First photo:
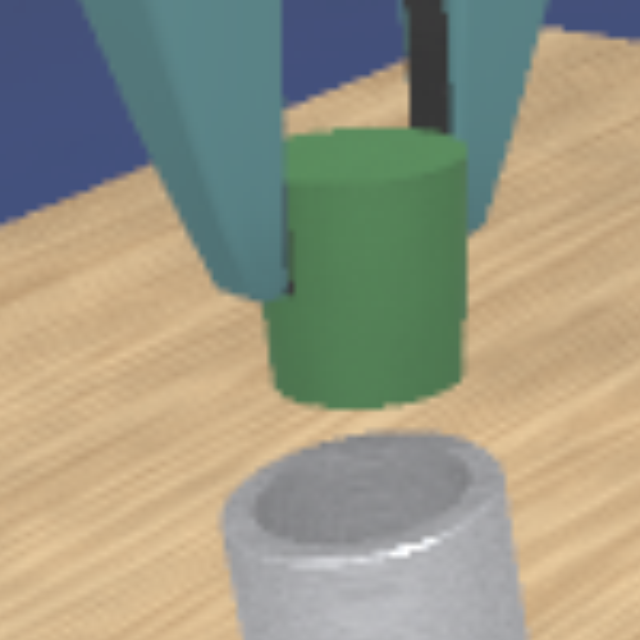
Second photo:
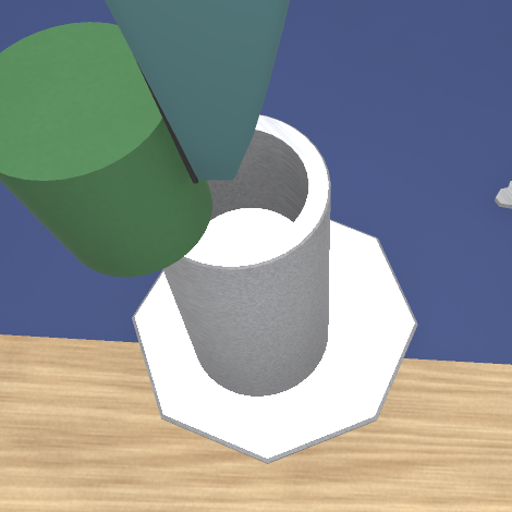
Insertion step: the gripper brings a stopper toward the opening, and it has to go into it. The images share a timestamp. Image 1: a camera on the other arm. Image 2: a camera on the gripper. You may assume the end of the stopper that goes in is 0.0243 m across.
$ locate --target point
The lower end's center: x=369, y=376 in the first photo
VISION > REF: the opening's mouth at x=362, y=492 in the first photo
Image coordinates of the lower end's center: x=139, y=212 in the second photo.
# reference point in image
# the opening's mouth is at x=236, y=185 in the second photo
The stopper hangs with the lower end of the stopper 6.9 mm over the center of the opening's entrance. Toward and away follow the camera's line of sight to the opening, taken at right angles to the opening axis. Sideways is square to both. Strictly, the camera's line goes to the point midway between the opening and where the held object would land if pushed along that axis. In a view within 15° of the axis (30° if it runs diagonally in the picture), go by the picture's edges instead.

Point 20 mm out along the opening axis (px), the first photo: x=335, y=331
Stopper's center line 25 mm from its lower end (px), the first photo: x=357, y=173
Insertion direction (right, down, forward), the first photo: [0.10, 0.93, 0.35]
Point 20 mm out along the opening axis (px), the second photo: x=223, y=111
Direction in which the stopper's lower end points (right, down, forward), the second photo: [0.00, 0.50, 0.87]
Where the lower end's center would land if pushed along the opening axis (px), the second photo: x=147, y=234
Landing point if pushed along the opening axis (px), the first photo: x=377, y=428
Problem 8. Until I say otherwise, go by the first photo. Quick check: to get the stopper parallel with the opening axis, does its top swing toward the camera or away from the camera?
Toward
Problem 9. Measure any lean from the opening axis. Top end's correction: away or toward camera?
toward
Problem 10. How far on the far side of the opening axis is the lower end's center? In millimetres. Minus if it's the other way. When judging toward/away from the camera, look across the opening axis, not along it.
16.5
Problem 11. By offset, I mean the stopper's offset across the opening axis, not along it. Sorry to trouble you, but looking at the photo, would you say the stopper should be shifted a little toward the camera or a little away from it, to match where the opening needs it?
toward
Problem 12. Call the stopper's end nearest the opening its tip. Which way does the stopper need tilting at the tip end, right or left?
Right
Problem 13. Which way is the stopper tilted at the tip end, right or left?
Left
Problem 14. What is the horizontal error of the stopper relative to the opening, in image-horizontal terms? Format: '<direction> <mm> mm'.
right 3.0 mm
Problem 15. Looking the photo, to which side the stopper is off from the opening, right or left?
Right
